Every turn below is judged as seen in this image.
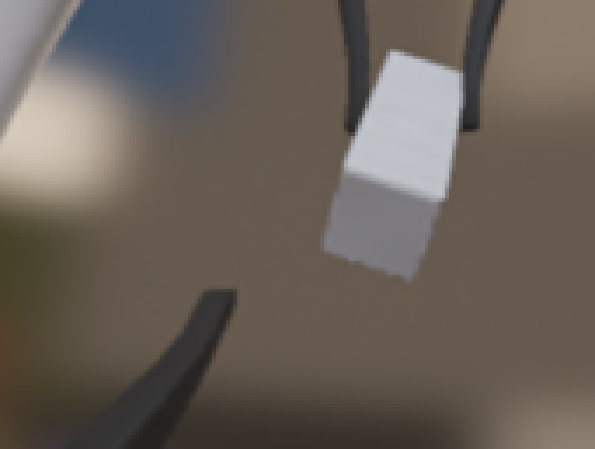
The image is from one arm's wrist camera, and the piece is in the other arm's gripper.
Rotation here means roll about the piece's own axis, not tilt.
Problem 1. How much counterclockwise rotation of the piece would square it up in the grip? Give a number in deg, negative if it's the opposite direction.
22

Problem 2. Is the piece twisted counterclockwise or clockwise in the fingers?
clockwise
